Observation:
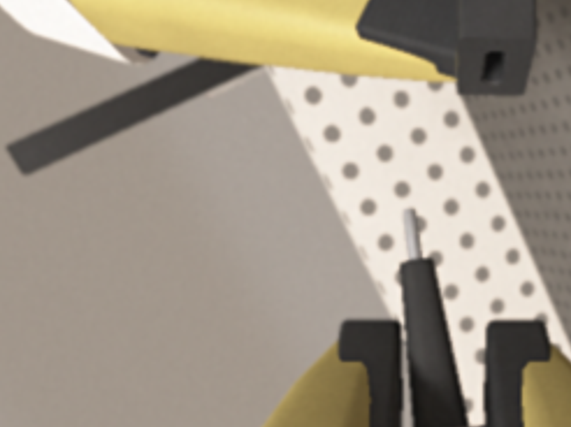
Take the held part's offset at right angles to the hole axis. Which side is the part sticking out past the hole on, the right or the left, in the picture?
left
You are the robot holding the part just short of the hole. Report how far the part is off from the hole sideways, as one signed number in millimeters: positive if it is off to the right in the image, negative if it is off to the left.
-15 mm
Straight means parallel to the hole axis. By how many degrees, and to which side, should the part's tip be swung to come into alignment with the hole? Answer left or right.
8 degrees, right
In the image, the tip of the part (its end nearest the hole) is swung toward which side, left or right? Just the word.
left
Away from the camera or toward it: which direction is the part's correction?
Away from the camera.
